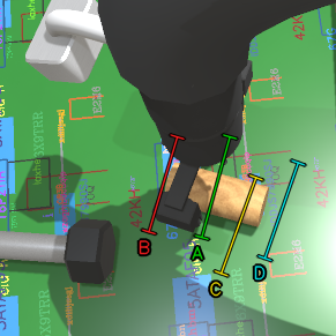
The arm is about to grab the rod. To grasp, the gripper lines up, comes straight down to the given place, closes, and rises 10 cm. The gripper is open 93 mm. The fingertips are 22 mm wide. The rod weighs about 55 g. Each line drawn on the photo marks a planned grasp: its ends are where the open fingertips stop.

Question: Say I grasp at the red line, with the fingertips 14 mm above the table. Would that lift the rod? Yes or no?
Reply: Yes
